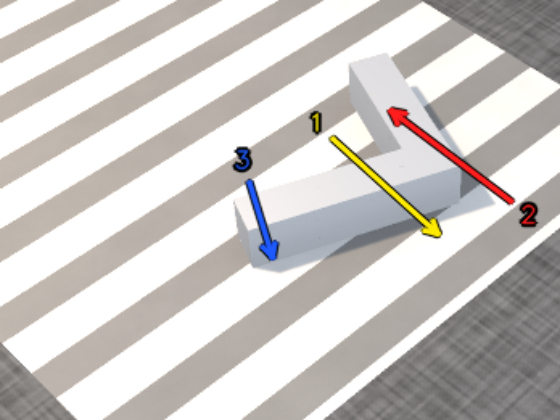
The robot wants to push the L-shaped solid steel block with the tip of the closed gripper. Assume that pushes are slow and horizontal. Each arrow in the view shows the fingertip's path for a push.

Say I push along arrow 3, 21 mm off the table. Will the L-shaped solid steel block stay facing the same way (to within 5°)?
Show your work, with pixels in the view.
The push goes from (249, 182) to (272, 257).
In the view, it goes mostly down.
The center of mass is at (368, 166). Projected to the push's height, it's at (367, 160).
The push's line passes left of the center of mass.
Pushing down, left of the center of mass, turns it counterclockwise.
Answer: No
